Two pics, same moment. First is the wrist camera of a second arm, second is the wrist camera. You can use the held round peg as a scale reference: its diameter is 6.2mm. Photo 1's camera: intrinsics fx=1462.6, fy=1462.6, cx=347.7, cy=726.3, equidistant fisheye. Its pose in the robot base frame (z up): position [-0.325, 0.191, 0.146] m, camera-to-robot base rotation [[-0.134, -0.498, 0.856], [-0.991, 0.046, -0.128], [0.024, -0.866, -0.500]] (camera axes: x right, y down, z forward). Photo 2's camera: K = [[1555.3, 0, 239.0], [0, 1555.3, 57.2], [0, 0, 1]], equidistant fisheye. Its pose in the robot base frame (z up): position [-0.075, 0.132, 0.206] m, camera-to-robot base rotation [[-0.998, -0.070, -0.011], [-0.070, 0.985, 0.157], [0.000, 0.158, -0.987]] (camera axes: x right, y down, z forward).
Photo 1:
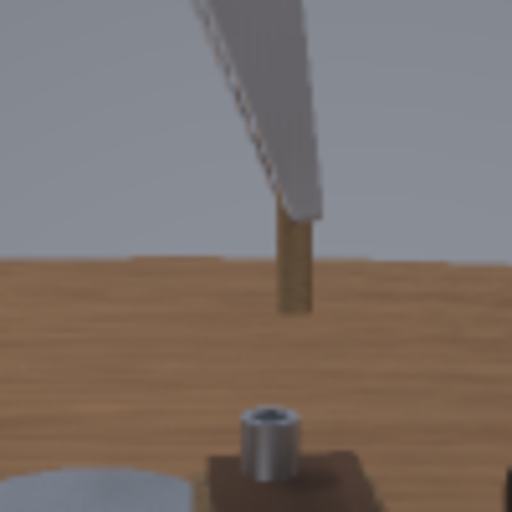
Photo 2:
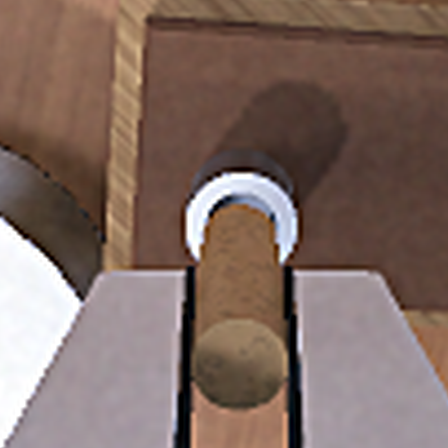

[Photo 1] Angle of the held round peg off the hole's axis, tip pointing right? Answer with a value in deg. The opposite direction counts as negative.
0

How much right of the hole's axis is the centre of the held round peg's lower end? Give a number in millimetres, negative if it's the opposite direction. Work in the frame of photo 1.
3.9

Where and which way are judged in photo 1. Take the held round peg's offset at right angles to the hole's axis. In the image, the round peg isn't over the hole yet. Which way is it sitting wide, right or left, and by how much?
Right, 3.9 mm

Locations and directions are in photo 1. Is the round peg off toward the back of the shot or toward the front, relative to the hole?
Toward the back
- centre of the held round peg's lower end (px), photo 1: (293, 311)
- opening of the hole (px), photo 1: (270, 416)
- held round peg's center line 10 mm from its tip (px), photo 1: (294, 255)
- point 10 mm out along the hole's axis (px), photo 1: (270, 362)
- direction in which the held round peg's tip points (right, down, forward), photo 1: [-0.02, 0.87, 0.50]
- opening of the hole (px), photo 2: (241, 227)
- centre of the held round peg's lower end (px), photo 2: (239, 241)
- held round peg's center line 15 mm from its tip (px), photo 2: (239, 298)
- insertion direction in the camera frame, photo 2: [0.00, -0.16, 0.99]
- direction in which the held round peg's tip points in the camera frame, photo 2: [0.00, -0.16, 0.99]
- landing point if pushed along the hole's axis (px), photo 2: (239, 185)
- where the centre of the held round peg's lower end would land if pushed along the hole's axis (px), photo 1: (292, 414)
